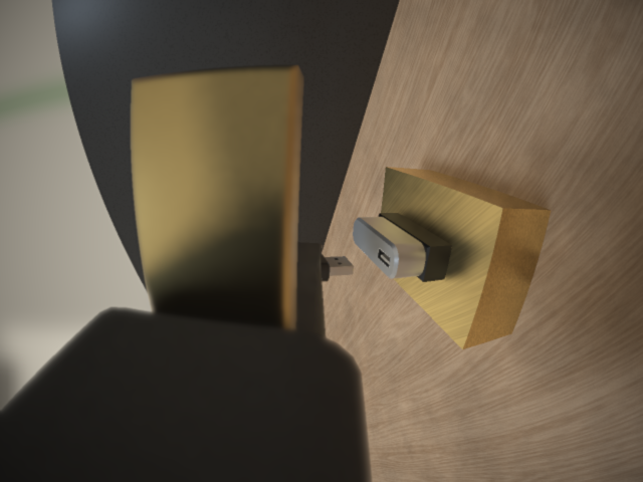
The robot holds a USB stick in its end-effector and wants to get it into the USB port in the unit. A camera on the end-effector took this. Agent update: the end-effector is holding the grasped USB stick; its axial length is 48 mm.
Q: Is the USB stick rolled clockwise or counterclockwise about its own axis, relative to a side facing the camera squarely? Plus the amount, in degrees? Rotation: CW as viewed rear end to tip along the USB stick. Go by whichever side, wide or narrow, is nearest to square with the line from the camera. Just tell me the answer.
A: clockwise, 24.3°
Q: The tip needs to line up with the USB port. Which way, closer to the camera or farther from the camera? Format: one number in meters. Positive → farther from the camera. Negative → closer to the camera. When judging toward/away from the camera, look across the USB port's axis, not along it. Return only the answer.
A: 0.0008
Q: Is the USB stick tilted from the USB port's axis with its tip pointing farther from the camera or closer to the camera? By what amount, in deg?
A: farther, 0.6°
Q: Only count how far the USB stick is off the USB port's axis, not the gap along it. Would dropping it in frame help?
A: No
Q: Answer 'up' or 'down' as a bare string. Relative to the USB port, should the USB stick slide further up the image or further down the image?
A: up
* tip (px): (349, 265)
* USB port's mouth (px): (383, 257)
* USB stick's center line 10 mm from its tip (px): (328, 266)
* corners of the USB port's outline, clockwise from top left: (379, 248), (390, 258), (388, 268), (377, 257)
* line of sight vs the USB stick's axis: 69.2°
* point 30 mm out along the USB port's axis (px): (325, 261)
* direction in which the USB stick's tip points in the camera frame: [0.96, -0.02, 0.27]
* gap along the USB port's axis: 0.0188 m
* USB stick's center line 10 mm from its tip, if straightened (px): (328, 266)
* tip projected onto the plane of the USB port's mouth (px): (384, 262)
